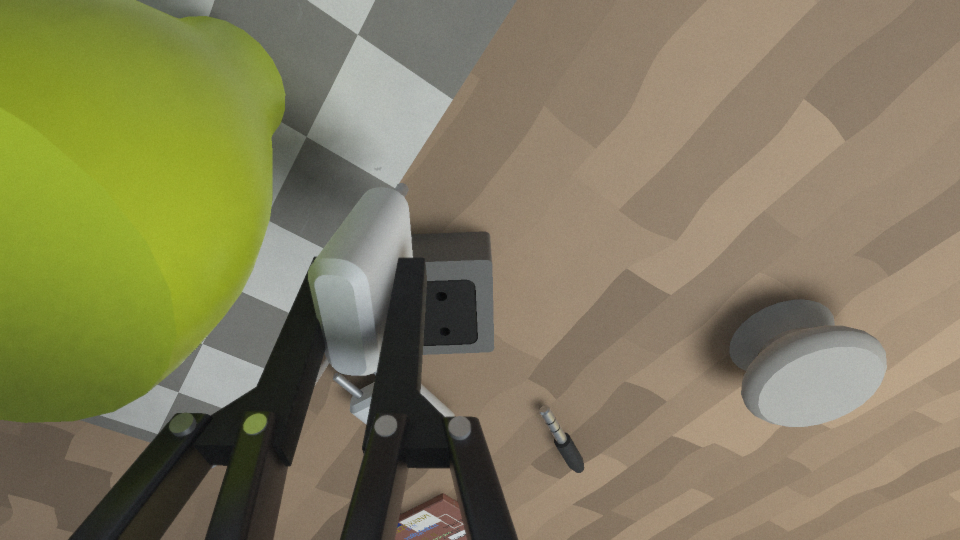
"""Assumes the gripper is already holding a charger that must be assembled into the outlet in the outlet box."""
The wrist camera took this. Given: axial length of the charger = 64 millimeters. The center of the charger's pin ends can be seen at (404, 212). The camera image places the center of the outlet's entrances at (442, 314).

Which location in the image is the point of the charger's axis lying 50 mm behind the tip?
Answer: (359, 295)
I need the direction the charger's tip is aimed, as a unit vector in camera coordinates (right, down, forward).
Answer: [0.12, -0.55, 0.83]
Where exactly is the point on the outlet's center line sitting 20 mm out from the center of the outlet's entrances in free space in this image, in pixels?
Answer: (440, 348)
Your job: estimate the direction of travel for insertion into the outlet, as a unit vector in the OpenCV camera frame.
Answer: [-0.02, -0.57, 0.82]
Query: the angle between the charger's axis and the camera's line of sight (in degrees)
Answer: 31°
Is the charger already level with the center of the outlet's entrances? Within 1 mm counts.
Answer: Yes
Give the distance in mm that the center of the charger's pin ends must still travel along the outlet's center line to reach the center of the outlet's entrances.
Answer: 1 mm
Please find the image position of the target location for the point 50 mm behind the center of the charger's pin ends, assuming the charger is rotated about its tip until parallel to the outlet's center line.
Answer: (385, 300)
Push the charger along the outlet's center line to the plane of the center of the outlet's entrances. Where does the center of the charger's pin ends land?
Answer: (404, 212)
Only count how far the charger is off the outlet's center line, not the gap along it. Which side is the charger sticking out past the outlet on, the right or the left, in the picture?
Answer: left
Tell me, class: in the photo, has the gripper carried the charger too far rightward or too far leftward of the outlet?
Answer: It has carried it too far leftward.
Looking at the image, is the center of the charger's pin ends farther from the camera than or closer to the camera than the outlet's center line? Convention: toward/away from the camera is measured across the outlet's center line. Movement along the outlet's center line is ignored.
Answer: Closer
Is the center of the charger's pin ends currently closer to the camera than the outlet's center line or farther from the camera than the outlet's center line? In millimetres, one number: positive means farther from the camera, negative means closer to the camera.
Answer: -45
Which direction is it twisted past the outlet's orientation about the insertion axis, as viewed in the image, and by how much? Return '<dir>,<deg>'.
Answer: clockwise,2
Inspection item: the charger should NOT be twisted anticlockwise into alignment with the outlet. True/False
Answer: False
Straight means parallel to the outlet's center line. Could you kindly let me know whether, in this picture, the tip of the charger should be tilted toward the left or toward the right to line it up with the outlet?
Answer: The tip should be tilted toward the left.
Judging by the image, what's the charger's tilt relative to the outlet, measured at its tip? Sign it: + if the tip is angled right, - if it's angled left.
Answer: 8°
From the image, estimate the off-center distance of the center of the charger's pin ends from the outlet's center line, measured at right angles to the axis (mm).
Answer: 49 mm
